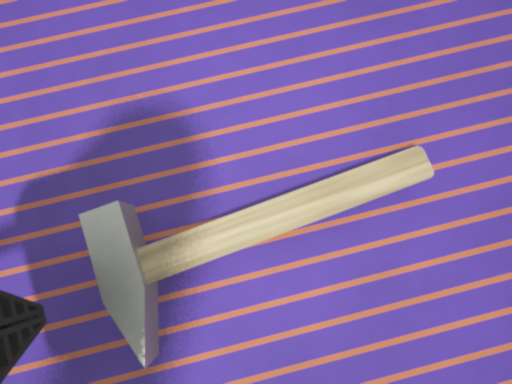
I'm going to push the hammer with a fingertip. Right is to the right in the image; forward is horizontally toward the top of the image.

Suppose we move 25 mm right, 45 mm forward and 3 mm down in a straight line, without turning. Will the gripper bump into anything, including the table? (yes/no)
yes
